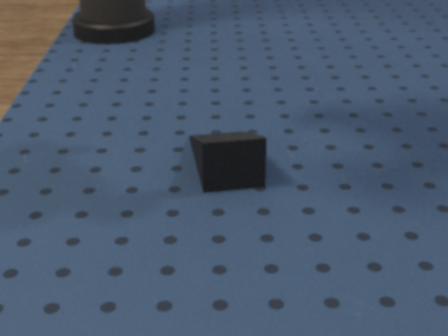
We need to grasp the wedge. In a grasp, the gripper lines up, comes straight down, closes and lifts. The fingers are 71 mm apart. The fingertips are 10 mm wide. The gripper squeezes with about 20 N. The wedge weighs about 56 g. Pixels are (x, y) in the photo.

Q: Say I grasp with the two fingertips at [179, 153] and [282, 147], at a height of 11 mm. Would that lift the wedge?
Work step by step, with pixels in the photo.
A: Way in: clear.
The fingers overlap it by 13 mm from their tips.
Width at the pads: 40 mm
Once gripped, the pads press on it head-on.
Weight: about 56 g
Center of mass: [227, 153], 7 mm horizontally from the middle of where it's gripped
The pads can hold that.
Answer: Yes.
